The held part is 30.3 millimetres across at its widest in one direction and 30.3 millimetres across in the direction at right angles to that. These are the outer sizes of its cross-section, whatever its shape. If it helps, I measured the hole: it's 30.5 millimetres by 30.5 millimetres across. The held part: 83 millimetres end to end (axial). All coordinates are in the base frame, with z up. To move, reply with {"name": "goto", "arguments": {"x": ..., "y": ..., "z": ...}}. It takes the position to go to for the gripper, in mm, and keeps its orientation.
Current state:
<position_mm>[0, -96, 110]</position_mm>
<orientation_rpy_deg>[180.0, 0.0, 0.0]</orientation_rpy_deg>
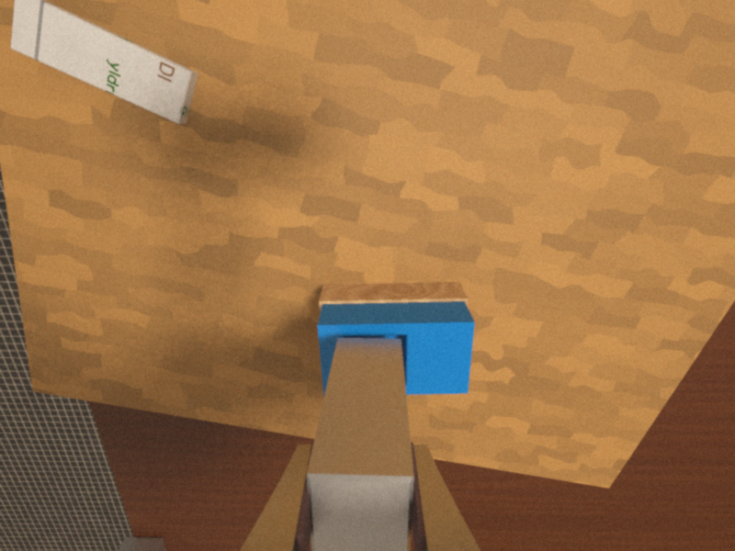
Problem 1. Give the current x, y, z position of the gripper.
[0, -96, 110]
